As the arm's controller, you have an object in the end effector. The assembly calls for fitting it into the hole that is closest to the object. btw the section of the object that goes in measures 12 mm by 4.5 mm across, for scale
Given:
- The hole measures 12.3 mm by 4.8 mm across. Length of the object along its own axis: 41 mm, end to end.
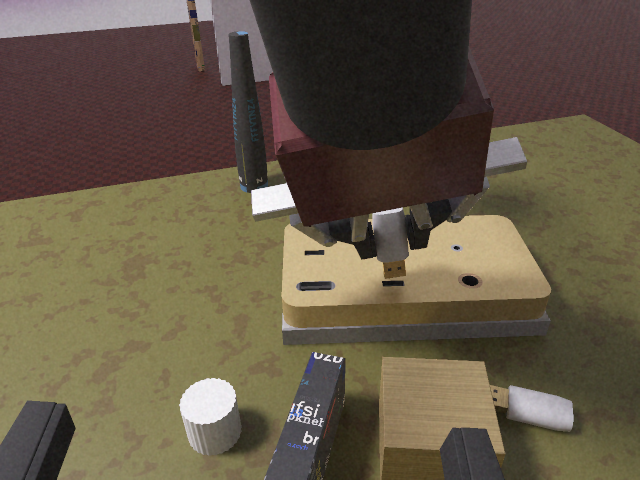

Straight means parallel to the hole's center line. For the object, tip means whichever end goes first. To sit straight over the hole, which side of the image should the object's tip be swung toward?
Left

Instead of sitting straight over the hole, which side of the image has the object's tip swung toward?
Right

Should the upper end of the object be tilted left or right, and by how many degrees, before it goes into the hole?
Right, 9 degrees

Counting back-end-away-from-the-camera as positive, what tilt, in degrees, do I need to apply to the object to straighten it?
-6 degrees

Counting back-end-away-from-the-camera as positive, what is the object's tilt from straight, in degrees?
6 degrees

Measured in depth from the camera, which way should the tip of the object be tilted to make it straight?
Away from the camera
